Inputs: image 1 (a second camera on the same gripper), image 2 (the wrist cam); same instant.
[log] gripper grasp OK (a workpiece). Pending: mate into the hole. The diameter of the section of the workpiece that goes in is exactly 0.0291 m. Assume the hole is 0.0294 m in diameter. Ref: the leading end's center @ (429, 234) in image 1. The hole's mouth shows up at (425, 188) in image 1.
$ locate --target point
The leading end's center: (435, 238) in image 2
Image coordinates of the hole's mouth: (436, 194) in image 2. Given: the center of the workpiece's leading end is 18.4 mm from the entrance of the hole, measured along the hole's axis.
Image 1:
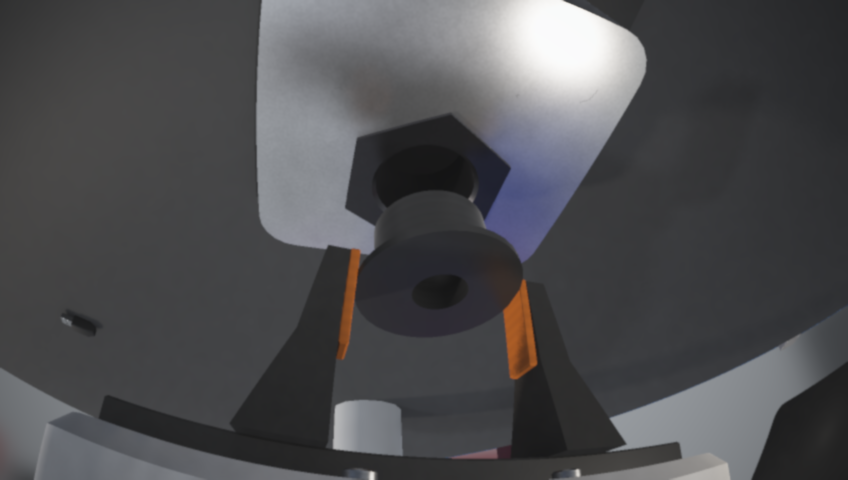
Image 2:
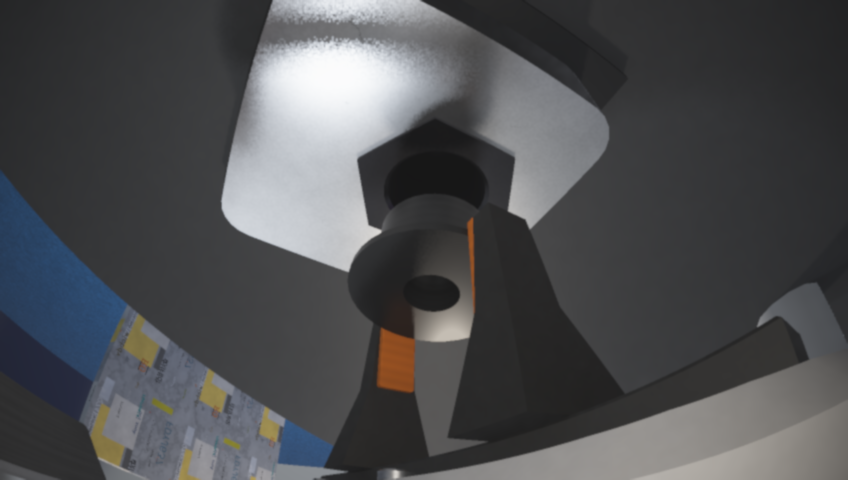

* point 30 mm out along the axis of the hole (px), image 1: (432, 269)
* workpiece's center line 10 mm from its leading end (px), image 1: (434, 262)
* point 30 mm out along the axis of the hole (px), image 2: (435, 272)
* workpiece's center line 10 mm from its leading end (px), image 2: (433, 265)
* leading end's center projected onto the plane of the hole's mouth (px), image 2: (436, 194)
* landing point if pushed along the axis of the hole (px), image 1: (425, 188)
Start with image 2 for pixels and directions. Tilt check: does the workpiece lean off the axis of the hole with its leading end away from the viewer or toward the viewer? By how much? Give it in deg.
4° away
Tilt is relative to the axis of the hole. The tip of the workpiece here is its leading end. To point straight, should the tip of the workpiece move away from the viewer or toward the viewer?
toward
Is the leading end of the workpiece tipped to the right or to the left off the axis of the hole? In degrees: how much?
2° right
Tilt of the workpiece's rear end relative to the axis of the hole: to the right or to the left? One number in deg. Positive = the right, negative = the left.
-2
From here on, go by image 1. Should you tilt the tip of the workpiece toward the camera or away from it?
toward
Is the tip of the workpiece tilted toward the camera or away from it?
away
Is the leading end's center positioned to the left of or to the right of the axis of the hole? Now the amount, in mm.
0.0 mm
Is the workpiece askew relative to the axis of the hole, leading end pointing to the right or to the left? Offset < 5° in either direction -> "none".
none
